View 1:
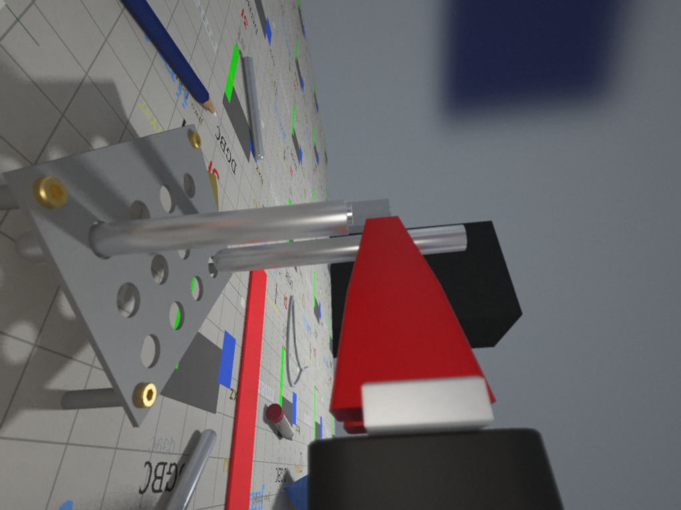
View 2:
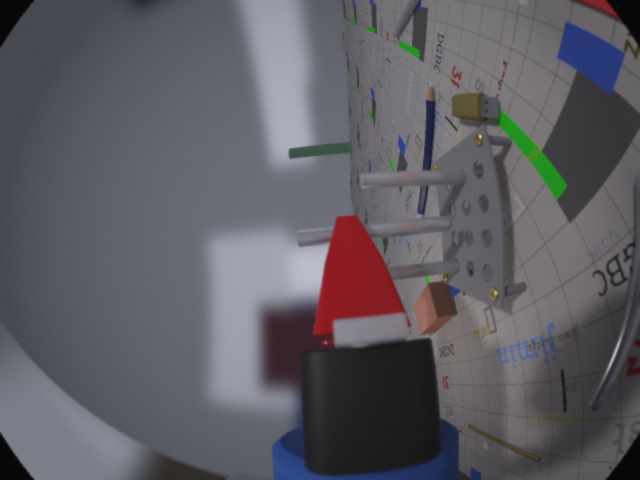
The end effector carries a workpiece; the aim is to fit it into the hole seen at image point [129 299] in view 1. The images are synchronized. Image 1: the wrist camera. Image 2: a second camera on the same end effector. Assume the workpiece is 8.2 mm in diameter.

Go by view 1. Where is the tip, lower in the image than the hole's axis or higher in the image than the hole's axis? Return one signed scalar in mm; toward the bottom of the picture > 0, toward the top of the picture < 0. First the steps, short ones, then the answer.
Tip at [214, 262], hole at [129, 299]
Gap along the axis ≈ 13.1 mm
Pushed straight in, it lands at [176, 265]
Its miss has a component of 29.9 px toward the top of the picture
Scale that way ≈ 3.35 px/mm
Offset = 29.9 / 3.35 = 8.9 mm
Final answer: -8.9

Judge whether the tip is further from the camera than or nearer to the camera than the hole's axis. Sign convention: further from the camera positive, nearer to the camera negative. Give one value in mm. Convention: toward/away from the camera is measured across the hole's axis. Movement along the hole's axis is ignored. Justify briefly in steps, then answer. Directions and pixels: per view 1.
View 1: tip at [214, 262], hole at [129, 299]
View 2: tip at [451, 223], hole at [470, 268]
Let g be the gap along the axis, d the offset away from view 1's camera, and s the offset downward in view 1
s ≈ -8.9 mm
In view 1 it looks 24.8 mm out along the axis: 0.82 g + 0.57 d + 0.03 s = 24.8
In view 2 it looks 6.4 mm out along the axis: 0.85 g - 0.33 d - 0.42 s = 6.4
Solving: g = 13.0 mm, d = 25.3 mm
Final answer: 25.3

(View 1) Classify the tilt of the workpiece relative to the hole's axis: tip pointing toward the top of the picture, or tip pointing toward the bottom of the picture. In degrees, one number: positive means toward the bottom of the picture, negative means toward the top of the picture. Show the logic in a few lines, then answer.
Tip at [214, 262]
50 mm back along its center line: [365, 247]
If it were straight, that would be at [365, 248]
The difference has a component of 1.3 px toward the top of the picture
At about 3.12 px/mm, that's 1.3 / 3.12 = 0.4 mm
Its rear end leans asin(0.4 / 50) = 0° that way
Final answer: 0

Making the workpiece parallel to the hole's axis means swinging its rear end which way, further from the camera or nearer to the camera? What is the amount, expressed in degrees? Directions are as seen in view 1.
further, 1°
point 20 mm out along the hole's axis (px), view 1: [202, 293]
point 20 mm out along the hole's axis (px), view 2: [440, 273]
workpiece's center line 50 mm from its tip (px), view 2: [359, 232]
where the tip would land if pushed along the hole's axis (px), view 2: [471, 221]

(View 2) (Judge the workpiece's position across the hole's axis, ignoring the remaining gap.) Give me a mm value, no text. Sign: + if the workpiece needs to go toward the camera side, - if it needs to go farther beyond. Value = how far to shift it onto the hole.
-5.9
